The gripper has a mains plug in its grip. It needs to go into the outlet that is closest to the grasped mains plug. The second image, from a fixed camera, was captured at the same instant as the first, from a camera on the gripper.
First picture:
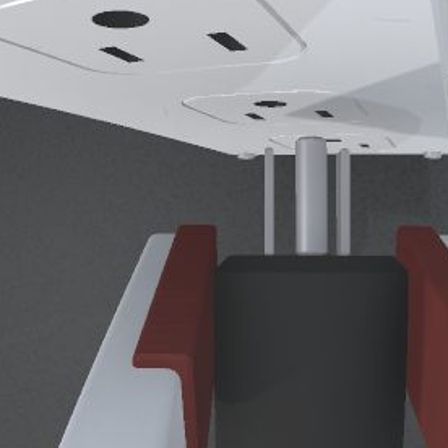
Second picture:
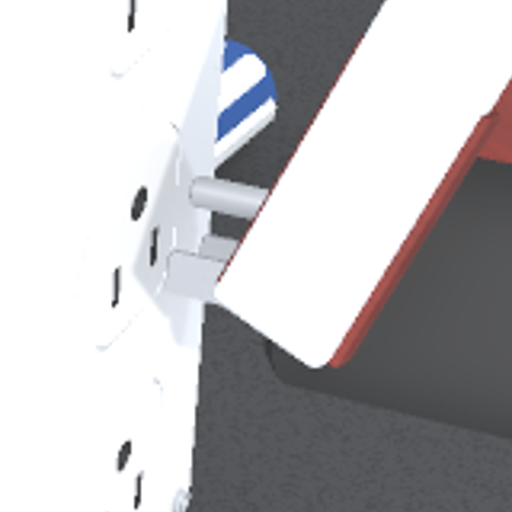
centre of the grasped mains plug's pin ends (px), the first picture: (308, 145)
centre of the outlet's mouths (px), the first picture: (281, 110)
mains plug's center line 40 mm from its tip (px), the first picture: (307, 389)
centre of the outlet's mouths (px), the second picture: (137, 237)
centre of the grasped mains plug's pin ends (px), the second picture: (189, 228)
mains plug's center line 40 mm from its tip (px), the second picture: (443, 286)
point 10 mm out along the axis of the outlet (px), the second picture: (198, 255)
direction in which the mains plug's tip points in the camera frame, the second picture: [-0.88, -0.26, 0.39]
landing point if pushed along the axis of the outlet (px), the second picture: (151, 217)
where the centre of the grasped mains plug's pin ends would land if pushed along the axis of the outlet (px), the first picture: (308, 108)
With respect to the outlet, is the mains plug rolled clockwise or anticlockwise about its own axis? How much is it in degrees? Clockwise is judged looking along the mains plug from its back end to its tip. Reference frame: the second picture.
clockwise, 18°
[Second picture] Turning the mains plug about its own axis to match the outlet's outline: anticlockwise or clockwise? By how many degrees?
anticlockwise, 18°
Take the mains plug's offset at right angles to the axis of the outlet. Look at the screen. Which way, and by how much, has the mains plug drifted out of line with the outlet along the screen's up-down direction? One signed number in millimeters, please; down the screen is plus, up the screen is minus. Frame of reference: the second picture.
-3 mm
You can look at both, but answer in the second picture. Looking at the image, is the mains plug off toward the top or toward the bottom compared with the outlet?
It's off toward the top of the image.
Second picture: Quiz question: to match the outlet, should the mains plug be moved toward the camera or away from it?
Toward it
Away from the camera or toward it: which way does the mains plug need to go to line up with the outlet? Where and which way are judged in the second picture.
toward
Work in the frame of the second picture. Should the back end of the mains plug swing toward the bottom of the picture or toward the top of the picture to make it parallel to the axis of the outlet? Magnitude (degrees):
down, 3°
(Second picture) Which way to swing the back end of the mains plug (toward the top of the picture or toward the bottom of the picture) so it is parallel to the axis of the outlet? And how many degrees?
down, 3°
